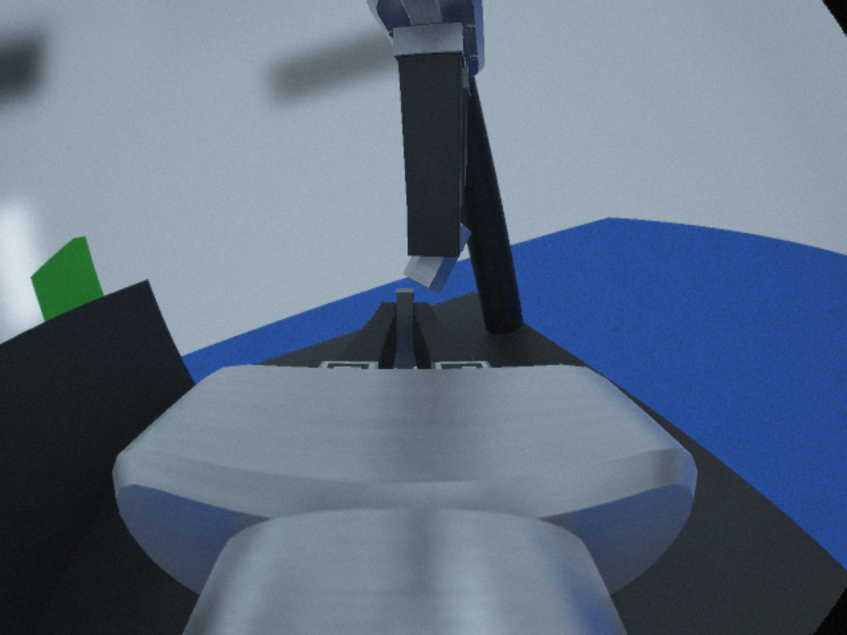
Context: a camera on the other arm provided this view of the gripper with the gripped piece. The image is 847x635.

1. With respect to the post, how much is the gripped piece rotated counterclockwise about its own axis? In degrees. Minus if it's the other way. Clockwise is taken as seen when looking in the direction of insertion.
-13
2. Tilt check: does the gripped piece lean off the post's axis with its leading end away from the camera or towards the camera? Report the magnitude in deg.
7° towards
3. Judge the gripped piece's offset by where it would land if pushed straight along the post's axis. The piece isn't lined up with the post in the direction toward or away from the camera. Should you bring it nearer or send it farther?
Farther
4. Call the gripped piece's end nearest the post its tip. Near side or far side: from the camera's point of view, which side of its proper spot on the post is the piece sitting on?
Near side
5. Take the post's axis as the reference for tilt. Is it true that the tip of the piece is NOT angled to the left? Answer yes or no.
no
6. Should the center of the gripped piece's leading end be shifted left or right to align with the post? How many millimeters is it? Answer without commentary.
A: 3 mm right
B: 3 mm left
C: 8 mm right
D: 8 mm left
D
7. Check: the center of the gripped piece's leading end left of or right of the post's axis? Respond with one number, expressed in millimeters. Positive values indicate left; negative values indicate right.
-8
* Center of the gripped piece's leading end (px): (420, 283)
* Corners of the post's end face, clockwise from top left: (396, 288), (413, 288), (413, 292), (395, 292)
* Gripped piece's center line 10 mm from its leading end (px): (430, 266)
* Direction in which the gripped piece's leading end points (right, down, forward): [-0.46, 0.87, 0.15]
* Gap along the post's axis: 6 mm
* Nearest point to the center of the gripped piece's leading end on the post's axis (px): (404, 279)
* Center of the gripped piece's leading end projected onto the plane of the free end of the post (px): (420, 294)
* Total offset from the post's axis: 13 mm
